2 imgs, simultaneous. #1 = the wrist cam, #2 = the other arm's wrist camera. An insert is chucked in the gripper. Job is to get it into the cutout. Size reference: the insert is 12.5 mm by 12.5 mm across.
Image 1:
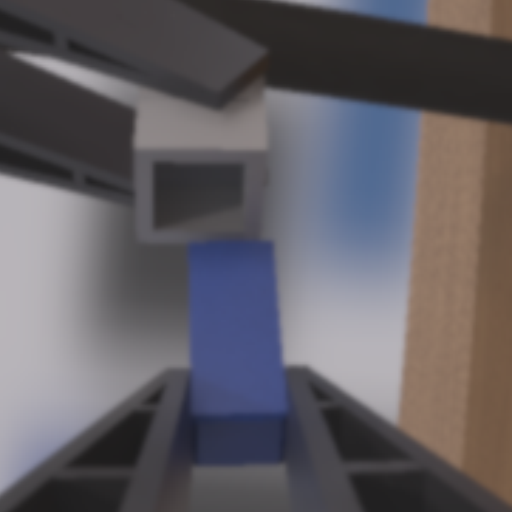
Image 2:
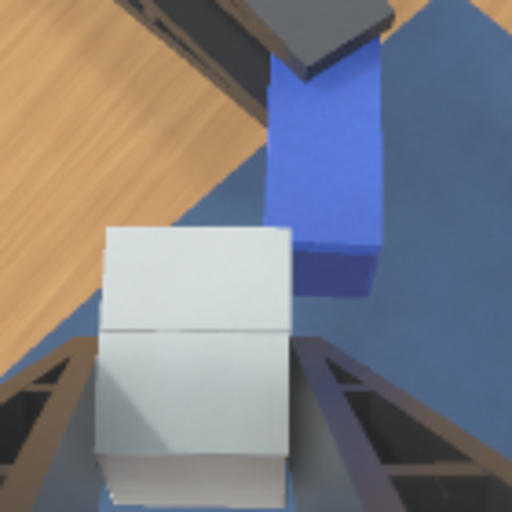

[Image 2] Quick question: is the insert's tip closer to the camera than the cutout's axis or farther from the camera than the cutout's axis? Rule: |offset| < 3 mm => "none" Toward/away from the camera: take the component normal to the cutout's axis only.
farther
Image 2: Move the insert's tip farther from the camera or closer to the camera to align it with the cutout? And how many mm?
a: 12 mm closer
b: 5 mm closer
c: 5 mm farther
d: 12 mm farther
b
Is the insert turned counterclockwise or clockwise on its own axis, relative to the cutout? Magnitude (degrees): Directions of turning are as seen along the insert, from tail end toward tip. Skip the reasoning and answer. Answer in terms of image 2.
2 degrees counterclockwise
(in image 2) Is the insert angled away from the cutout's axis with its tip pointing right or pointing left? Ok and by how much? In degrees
1 degree left
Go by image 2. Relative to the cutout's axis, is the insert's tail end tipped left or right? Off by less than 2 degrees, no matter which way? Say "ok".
ok
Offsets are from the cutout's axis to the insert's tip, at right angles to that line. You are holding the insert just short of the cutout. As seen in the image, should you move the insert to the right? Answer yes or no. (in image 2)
No
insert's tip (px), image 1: (230, 265)
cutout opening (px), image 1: (199, 197)
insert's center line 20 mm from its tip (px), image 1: (235, 370)
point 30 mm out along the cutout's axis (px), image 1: (197, 359)
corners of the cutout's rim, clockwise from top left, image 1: (152, 161), (249, 163), (244, 232), (153, 230)
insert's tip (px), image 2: (318, 275)
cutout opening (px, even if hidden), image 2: (202, 266)
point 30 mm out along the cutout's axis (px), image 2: (211, 34)
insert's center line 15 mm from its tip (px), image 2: (321, 158)
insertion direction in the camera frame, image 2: [-0.04, 0.93, -0.36]
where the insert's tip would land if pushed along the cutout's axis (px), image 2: (318, 287)
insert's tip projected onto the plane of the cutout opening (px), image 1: (230, 258)
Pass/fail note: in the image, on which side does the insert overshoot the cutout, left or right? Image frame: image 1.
Right
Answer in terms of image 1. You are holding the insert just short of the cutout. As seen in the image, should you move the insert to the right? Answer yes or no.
No
